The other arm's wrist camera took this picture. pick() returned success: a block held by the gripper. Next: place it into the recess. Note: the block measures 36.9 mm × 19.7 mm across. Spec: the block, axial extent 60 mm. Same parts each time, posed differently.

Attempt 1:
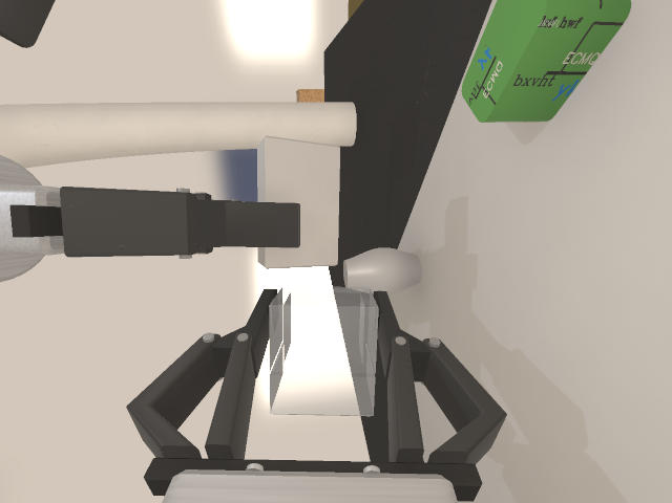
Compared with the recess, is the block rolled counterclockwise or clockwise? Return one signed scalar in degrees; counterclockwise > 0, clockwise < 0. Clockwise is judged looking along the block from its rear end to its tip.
24

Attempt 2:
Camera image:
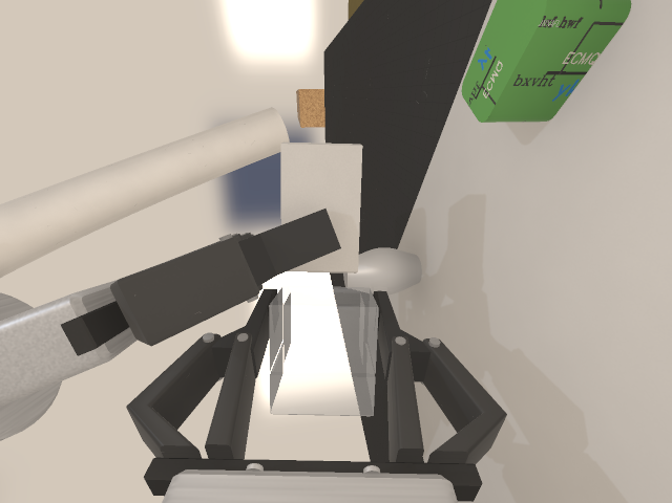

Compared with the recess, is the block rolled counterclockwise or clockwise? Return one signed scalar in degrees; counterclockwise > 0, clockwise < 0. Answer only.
0

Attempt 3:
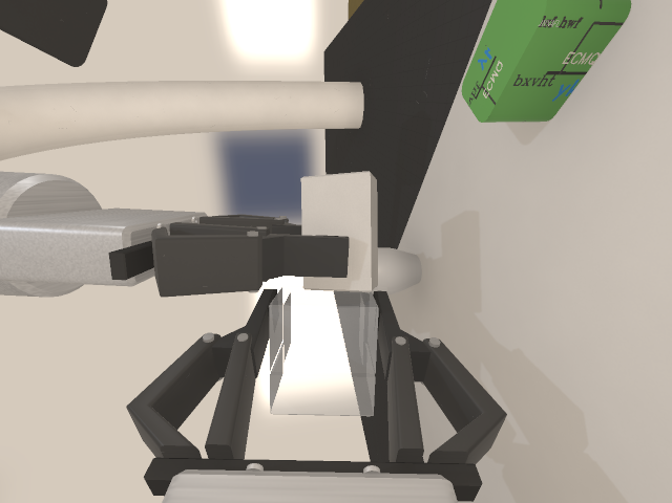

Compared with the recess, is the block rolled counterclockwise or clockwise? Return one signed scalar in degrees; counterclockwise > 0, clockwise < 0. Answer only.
-18
